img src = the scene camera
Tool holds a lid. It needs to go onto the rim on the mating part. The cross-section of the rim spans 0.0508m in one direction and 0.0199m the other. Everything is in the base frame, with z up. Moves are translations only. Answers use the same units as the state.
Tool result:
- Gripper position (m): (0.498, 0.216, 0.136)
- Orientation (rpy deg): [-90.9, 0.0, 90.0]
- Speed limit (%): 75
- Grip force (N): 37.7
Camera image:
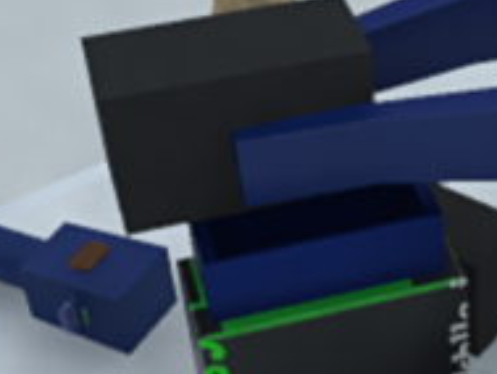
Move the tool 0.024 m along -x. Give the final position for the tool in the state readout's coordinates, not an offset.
(0.474, 0.216, 0.136)
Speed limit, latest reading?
75%
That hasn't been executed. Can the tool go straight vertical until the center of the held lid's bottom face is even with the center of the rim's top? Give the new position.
(0.498, 0.216, 0.136)
